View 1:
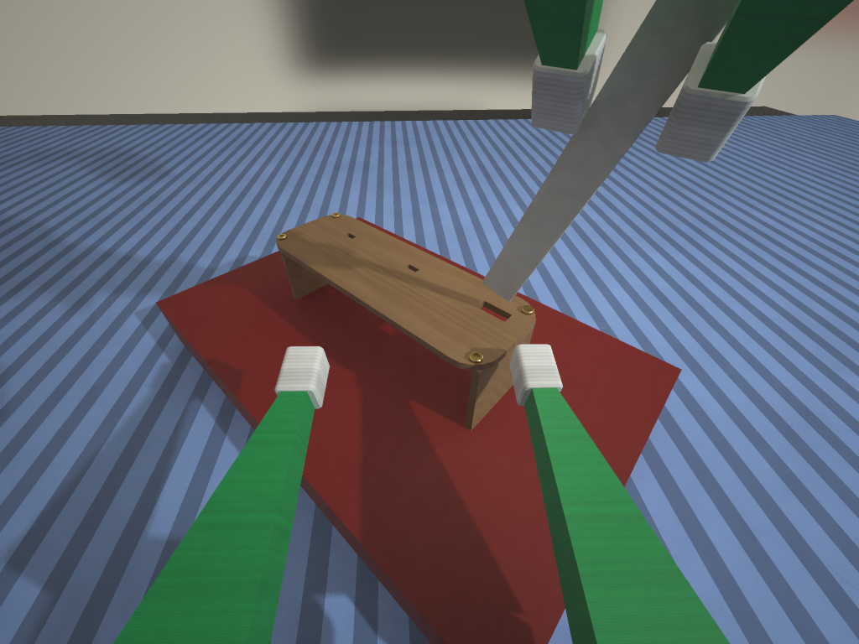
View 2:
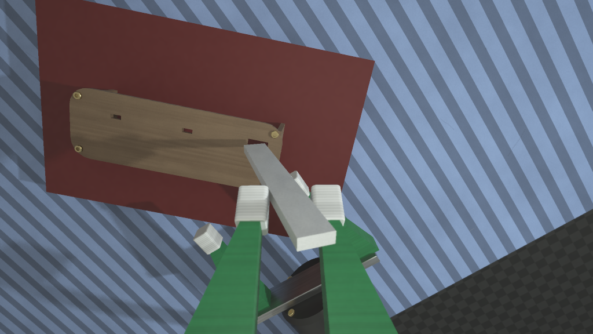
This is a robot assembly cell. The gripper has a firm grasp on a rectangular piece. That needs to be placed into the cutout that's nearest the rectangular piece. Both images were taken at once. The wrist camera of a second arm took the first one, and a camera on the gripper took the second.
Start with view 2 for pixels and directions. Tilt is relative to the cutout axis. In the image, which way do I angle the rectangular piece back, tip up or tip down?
Tip down

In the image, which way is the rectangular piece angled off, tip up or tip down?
Tip up

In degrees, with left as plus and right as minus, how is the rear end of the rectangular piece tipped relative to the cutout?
-20.4°

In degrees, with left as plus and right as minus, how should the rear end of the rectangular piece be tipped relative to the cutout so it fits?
+20.4°

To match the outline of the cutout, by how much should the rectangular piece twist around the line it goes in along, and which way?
Clockwise, 11.0°.

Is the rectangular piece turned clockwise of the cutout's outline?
No.
